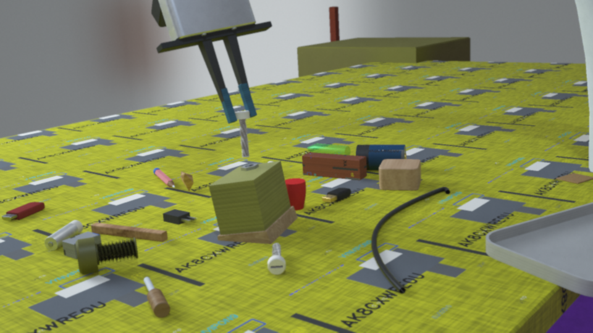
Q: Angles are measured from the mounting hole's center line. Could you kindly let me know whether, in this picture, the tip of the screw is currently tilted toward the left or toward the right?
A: The tip is tilted toward the left.
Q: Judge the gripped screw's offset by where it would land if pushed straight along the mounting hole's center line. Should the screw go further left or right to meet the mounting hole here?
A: right
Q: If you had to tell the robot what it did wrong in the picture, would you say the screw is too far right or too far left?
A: I'd say it's too far left.
